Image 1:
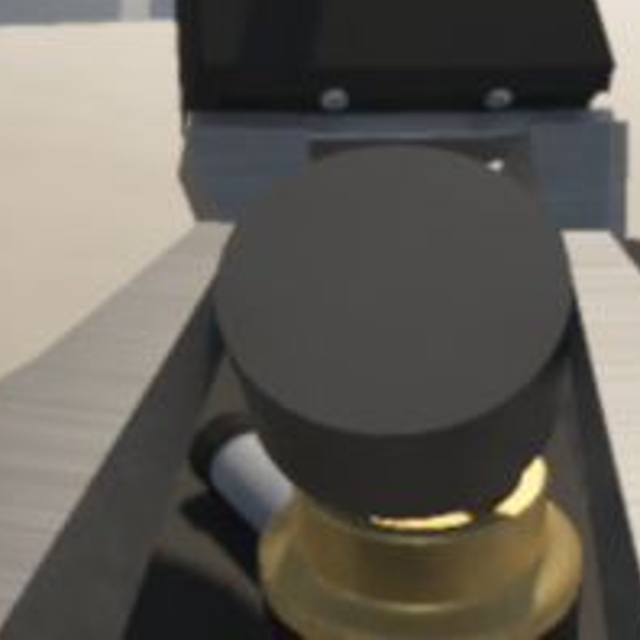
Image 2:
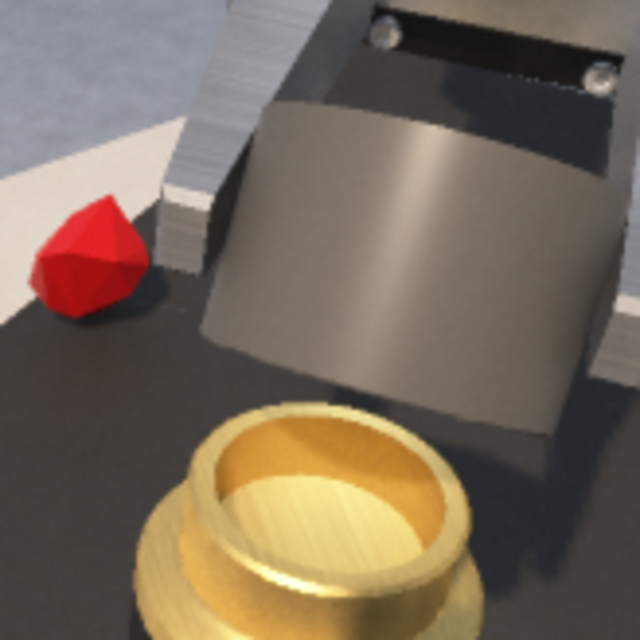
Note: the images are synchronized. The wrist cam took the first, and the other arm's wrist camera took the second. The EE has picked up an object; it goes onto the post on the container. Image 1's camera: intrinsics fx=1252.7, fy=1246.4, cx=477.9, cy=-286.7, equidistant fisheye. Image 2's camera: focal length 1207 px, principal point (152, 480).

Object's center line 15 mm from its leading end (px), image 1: (397, 321)
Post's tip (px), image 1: (419, 469)
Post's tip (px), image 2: (329, 488)
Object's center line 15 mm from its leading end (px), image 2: (415, 242)
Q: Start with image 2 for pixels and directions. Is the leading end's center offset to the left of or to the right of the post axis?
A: Right
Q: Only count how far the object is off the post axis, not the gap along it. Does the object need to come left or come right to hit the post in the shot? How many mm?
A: Left, 2 mm
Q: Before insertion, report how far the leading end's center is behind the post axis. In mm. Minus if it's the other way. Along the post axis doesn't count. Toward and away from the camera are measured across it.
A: +2
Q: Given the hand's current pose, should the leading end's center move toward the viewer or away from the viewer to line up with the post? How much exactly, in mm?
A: 2 mm toward
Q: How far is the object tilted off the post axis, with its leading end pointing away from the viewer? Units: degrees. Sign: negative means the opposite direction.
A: -32
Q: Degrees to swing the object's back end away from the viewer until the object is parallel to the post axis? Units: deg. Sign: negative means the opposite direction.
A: -32
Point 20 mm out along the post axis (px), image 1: (418, 334)
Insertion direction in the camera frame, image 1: [-0.01, 1.00, -0.03]
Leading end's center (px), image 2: (372, 382)
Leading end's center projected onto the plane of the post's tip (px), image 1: (405, 476)
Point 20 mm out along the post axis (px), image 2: (364, 342)
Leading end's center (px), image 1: (404, 383)
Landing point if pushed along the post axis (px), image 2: (347, 482)
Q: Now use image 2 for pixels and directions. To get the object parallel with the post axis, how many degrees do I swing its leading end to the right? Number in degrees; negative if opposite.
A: +3
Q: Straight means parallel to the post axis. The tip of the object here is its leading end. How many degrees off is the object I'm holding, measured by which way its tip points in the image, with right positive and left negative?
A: -3°
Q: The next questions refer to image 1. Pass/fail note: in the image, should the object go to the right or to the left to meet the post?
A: To the right
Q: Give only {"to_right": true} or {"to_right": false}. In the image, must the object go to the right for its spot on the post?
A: {"to_right": true}
